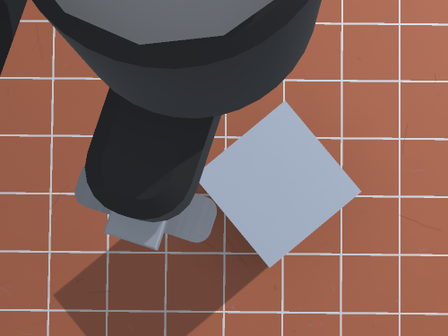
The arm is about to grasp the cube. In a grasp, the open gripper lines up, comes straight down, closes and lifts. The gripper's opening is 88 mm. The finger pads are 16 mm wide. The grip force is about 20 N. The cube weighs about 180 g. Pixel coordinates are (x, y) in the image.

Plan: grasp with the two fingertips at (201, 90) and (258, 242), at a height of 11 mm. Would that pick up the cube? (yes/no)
no
